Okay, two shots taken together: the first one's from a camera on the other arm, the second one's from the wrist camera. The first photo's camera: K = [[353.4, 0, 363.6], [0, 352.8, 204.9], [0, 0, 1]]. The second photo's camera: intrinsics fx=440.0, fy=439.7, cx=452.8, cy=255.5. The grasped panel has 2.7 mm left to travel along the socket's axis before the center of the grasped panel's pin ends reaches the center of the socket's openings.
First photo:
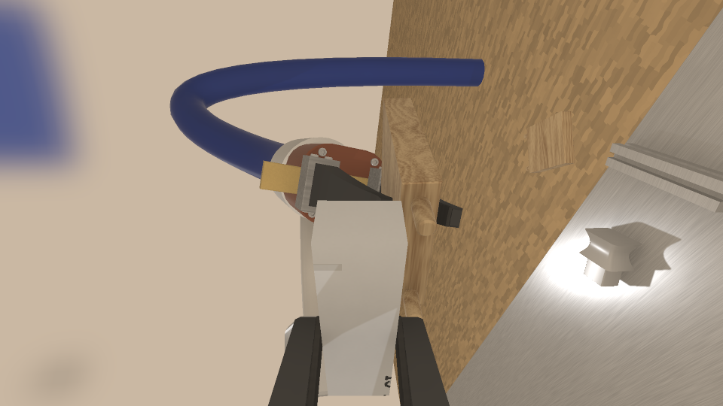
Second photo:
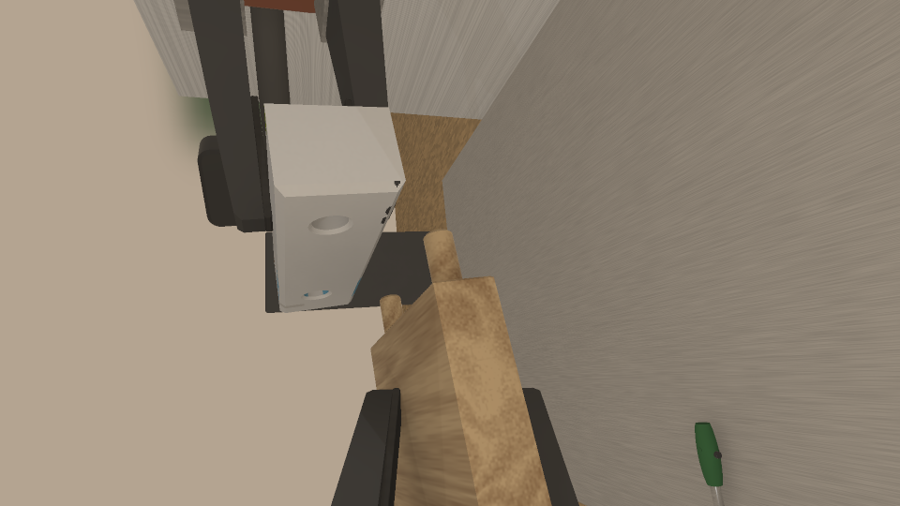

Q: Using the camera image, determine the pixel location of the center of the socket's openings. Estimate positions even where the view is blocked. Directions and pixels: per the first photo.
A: [355, 291]

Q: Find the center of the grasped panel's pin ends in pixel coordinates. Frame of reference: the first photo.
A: [420, 280]

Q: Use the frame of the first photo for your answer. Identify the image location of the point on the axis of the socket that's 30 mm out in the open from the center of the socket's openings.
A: [356, 226]

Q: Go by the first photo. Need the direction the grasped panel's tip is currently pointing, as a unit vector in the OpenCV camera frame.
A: [0.04, 0.61, -0.79]

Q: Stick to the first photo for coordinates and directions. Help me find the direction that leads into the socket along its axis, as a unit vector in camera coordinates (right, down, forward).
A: [0.01, 0.62, -0.79]

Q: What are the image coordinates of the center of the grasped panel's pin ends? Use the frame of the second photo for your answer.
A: [409, 271]

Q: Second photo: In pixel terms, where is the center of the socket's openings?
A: [322, 267]

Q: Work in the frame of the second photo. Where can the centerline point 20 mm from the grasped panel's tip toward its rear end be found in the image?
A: [424, 353]

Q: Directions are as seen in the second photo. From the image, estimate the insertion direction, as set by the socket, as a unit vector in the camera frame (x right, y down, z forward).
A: [-0.23, -0.92, 0.31]

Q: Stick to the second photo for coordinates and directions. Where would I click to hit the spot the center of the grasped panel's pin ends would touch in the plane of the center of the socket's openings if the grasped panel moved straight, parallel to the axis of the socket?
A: [407, 260]

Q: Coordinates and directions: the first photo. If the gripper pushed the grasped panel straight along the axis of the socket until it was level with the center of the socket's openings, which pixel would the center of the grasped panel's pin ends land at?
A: [421, 287]

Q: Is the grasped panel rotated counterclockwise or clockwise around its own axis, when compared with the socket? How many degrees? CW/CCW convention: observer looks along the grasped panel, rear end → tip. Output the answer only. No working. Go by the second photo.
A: 1° clockwise

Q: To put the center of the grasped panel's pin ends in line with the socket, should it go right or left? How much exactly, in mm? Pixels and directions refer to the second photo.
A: 19.1 mm left

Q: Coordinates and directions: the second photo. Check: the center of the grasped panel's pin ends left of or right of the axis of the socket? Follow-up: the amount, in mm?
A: 19.1 mm right

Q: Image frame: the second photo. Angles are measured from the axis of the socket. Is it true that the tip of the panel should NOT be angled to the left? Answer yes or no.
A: no

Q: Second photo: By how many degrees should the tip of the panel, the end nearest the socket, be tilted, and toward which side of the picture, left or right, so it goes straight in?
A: 2° to the left

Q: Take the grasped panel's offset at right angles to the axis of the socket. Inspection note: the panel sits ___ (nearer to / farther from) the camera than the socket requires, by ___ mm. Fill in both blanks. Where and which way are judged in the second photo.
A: Farther from, 6.2 mm

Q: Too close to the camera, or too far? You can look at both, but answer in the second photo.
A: Too far.

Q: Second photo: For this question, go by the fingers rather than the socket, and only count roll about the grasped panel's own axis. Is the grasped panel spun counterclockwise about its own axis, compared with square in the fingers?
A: no

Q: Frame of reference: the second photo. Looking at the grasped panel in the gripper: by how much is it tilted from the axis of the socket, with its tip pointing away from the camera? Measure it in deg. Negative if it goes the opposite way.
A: 1
